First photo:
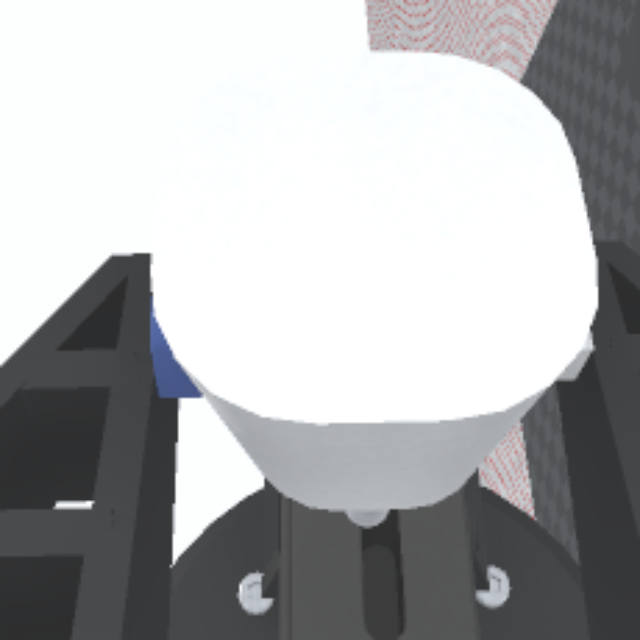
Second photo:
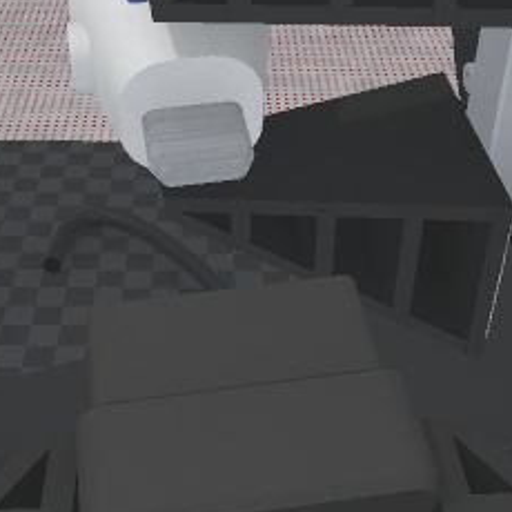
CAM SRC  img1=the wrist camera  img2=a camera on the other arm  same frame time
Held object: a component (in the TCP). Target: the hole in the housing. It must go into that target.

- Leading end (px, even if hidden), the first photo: (363, 461)
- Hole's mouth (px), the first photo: (382, 565)
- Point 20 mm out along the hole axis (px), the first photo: (388, 462)
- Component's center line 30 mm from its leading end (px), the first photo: (370, 240)
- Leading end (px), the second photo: (204, 174)
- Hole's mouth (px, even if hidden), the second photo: (222, 342)
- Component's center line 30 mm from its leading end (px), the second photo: (174, 32)
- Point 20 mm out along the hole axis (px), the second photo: (196, 207)
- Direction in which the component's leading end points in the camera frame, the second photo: [0.14, 0.61, -0.78]
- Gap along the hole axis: 23 mm
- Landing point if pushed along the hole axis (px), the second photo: (235, 327)
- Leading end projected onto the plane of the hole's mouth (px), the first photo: (360, 581)
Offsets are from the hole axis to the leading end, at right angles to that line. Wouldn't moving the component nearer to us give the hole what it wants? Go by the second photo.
No
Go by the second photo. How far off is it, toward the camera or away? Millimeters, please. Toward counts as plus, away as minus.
+2 mm
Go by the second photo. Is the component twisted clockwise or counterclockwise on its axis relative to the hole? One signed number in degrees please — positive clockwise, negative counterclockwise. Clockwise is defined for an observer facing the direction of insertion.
0
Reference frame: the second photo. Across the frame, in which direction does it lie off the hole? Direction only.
right
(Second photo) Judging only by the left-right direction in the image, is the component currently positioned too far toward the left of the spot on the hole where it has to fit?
No
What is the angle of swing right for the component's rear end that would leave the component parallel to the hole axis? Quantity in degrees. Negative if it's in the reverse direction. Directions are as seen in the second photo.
0
